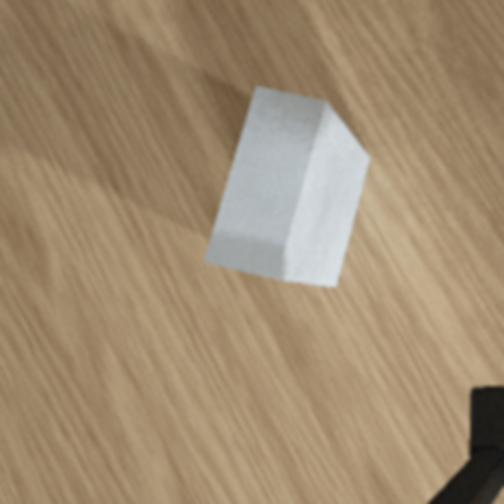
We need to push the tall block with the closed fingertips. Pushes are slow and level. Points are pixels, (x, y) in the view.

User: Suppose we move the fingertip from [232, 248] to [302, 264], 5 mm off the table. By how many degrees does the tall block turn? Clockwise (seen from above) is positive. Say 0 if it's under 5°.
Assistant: -28
